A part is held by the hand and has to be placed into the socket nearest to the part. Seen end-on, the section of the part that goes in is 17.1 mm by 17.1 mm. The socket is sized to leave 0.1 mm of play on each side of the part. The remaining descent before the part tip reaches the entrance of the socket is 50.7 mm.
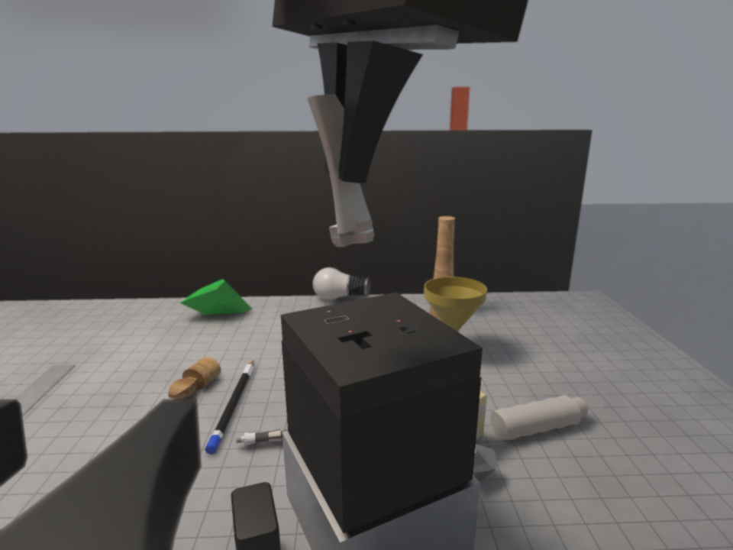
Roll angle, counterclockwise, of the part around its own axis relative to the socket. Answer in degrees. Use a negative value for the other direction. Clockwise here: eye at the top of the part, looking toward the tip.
+21

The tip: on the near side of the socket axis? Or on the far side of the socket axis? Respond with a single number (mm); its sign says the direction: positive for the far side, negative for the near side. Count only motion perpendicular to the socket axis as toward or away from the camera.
+2.8

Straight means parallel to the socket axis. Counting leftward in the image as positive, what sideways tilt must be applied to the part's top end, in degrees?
-12°

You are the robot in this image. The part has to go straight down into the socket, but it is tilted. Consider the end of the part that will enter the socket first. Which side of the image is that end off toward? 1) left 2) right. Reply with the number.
2

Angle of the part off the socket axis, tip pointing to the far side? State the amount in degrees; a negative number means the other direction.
-6

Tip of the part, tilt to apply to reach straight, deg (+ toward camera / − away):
-6°
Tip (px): (358, 242)
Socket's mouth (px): (359, 341)
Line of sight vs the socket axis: 63°
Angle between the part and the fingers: 23°
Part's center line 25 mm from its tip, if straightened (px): (357, 189)
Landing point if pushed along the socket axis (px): (359, 338)
